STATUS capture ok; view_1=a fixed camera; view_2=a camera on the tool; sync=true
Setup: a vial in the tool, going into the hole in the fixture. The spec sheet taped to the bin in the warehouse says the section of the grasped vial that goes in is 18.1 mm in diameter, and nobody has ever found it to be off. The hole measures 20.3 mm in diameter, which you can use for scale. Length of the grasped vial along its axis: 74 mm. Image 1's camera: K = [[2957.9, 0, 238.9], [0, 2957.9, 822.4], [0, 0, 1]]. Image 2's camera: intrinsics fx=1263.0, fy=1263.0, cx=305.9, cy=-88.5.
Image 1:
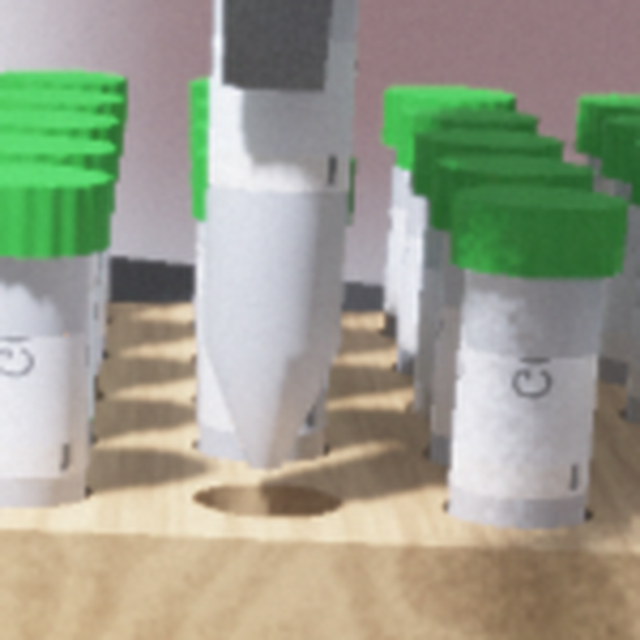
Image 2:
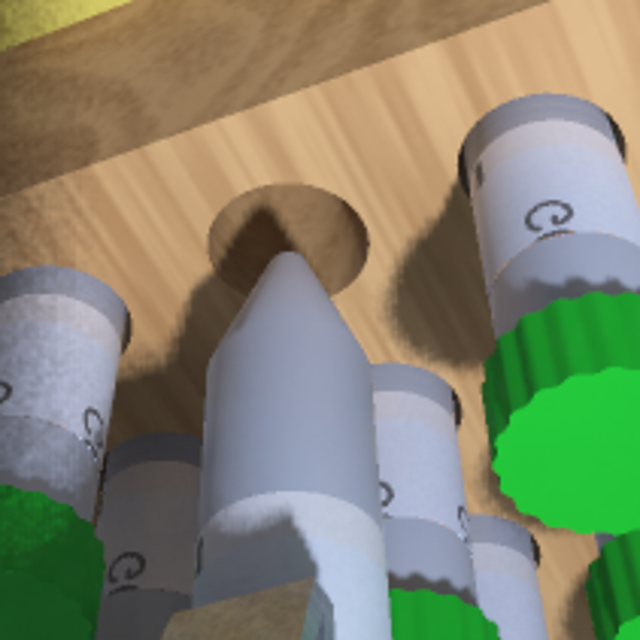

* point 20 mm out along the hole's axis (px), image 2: (286, 373)
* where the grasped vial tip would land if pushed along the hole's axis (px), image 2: (288, 238)
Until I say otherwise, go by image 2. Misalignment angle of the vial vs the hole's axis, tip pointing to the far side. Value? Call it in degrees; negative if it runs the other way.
-2
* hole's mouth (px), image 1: (267, 500)
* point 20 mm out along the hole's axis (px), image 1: (275, 351)
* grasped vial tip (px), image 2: (288, 265)
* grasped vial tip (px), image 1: (265, 467)
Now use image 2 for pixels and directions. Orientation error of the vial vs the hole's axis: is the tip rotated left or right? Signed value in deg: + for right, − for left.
-1
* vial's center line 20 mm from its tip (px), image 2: (289, 404)
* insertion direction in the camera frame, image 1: [-0.04, 0.94, 0.33]
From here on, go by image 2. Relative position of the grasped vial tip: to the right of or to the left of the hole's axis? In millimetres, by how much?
0.1 mm right
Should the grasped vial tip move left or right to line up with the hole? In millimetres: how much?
0.1 mm left
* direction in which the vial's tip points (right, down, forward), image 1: [-0.04, 0.96, 0.29]
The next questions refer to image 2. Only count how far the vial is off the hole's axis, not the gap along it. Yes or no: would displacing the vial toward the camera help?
No
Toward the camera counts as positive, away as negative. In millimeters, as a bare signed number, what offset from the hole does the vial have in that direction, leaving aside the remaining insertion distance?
1.4
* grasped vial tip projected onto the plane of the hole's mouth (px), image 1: (263, 502)
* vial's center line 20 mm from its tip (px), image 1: (272, 315)
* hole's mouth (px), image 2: (288, 246)
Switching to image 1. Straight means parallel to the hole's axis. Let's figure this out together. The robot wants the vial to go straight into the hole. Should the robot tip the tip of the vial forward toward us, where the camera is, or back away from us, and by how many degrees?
Back away from us, 3 degrees.
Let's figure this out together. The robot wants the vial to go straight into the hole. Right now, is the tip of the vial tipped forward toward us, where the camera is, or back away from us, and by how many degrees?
Forward toward us, 3 degrees.
